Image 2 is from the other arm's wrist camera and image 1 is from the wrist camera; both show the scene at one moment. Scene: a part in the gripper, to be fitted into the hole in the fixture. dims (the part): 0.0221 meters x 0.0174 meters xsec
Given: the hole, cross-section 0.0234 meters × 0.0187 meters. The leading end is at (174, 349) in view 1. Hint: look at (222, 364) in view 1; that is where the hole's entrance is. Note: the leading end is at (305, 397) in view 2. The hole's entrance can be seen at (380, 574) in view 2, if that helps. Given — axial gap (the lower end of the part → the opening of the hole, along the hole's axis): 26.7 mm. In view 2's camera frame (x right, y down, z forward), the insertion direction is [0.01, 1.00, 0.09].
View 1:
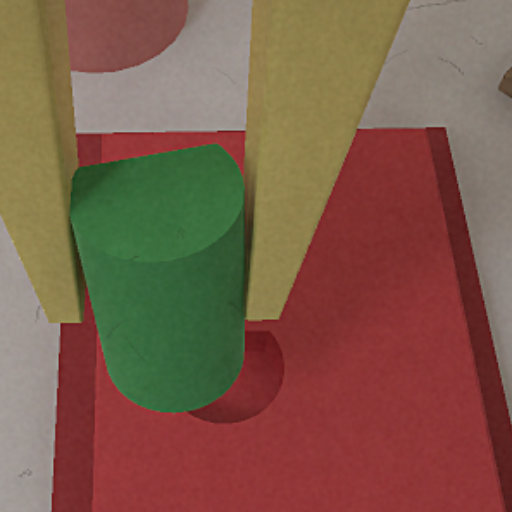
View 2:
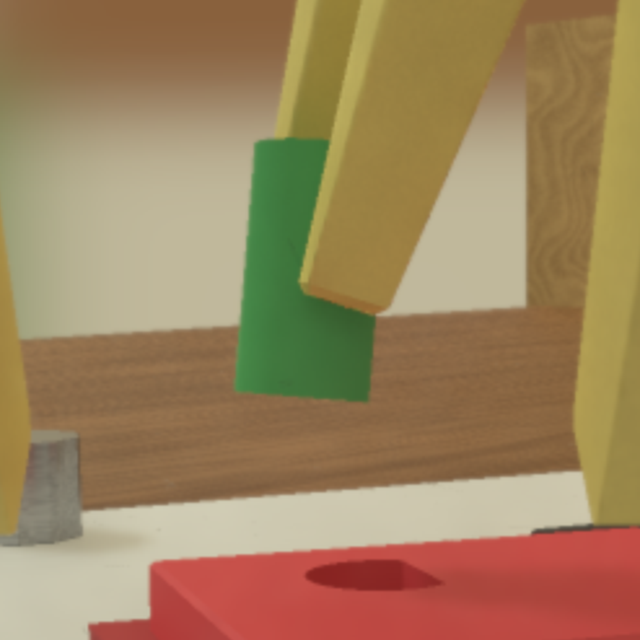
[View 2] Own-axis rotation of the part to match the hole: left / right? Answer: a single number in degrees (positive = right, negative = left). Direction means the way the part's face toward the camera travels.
-9.3

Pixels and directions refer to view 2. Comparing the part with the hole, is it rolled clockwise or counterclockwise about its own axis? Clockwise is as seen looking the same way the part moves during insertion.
Counterclockwise

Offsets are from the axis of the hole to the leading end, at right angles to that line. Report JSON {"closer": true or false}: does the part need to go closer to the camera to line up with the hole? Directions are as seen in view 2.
{"closer": true}

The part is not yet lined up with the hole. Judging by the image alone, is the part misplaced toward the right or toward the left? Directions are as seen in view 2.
Toward the left

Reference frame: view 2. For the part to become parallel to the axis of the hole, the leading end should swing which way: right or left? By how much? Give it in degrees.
5.3° right

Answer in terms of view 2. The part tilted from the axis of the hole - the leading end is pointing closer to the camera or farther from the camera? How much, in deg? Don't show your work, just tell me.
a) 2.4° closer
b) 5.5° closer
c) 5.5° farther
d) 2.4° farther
b
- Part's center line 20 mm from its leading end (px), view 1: (165, 276)
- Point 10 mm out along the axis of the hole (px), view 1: (225, 342)
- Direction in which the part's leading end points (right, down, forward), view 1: [0.07, 0.61, 0.79]
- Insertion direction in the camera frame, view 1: [0.01, 0.51, 0.86]
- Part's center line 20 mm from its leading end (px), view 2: (315, 268)
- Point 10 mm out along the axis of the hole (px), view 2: (380, 509)
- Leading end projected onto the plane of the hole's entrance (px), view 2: (307, 567)
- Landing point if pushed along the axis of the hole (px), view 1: (174, 409)

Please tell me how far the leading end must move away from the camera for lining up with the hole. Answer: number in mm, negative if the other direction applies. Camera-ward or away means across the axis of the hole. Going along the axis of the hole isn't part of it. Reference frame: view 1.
9.7
